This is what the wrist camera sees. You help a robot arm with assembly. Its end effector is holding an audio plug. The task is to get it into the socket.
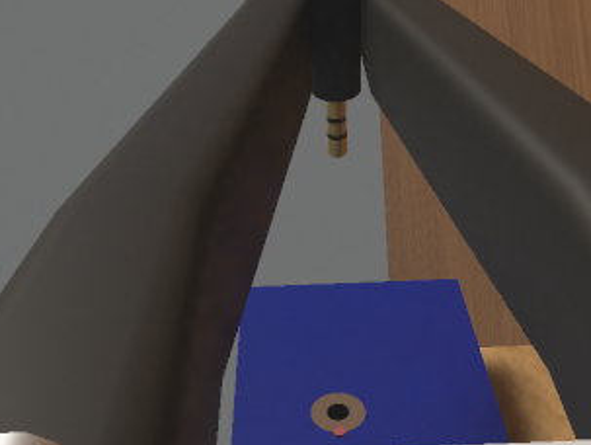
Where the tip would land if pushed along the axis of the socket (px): (340, 333)
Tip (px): (337, 153)
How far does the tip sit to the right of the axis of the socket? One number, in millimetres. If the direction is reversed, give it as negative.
0.6
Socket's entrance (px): (338, 412)
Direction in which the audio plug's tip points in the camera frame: [0.03, 0.87, 0.49]
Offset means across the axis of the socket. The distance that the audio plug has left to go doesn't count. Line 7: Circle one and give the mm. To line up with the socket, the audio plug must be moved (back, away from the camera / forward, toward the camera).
Forward, toward the camera, 21.2 mm
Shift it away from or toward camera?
Toward
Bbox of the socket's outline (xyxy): [326, 403, 349, 420]
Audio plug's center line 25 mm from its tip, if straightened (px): (334, 20)
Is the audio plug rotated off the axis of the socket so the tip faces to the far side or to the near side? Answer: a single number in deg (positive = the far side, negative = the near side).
11
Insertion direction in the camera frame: [0.02, 0.95, 0.31]
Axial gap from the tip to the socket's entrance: 38.0 mm
